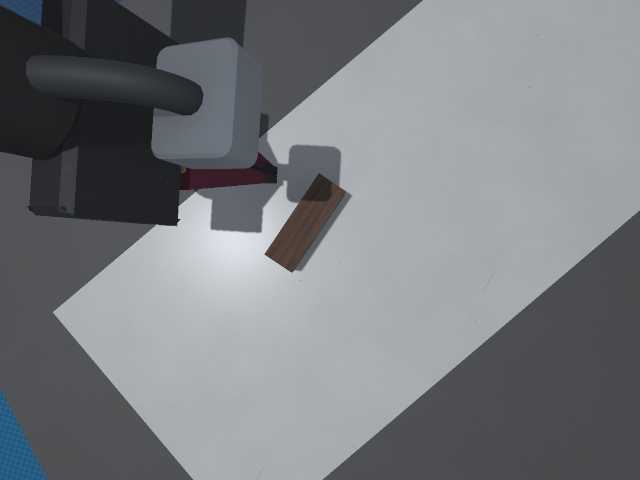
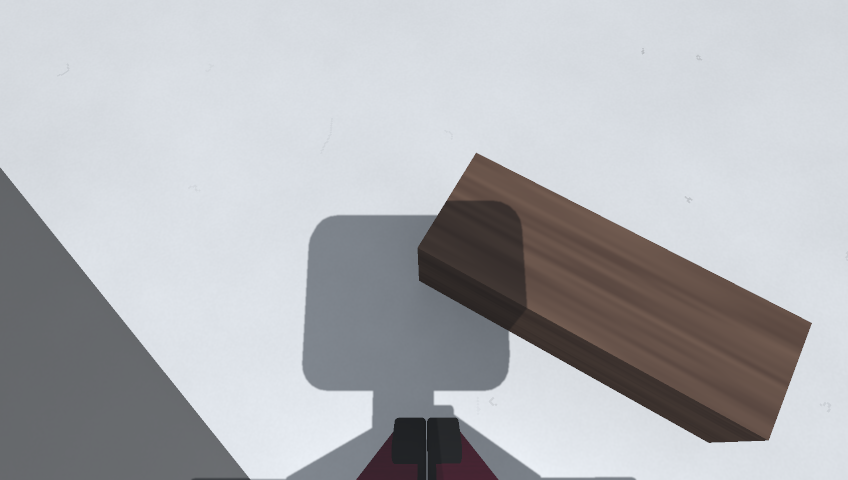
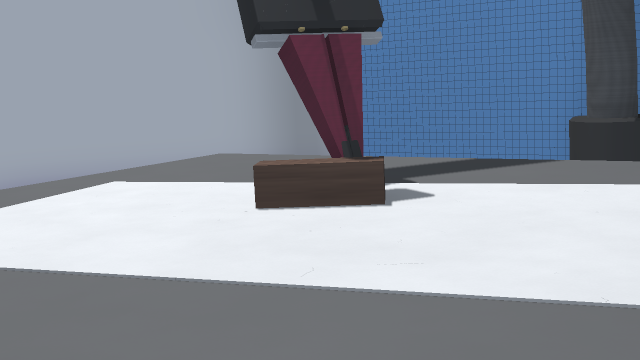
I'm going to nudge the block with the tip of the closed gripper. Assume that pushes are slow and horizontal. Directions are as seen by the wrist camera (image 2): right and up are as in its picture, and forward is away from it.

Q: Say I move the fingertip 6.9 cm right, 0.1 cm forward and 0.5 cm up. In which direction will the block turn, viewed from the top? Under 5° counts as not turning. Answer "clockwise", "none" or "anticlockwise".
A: anticlockwise

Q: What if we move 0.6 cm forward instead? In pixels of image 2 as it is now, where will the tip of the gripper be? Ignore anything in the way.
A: [426, 440]
